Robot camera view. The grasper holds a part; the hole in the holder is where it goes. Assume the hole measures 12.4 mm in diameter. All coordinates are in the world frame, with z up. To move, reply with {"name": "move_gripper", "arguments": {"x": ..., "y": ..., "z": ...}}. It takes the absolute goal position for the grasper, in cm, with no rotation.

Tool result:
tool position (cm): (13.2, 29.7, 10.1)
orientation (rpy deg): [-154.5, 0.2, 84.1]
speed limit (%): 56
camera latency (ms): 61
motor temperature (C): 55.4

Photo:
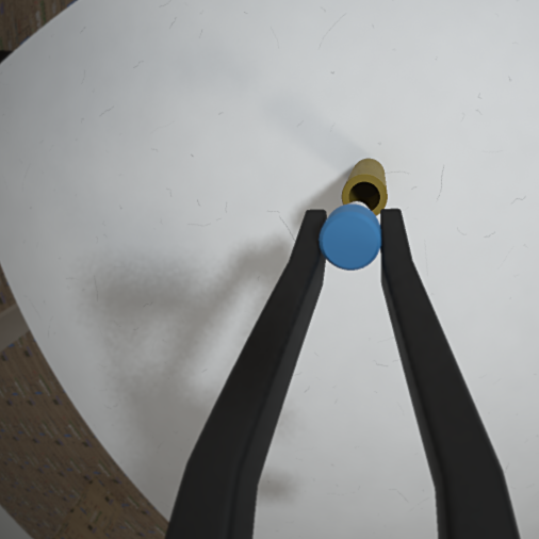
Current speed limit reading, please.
56%
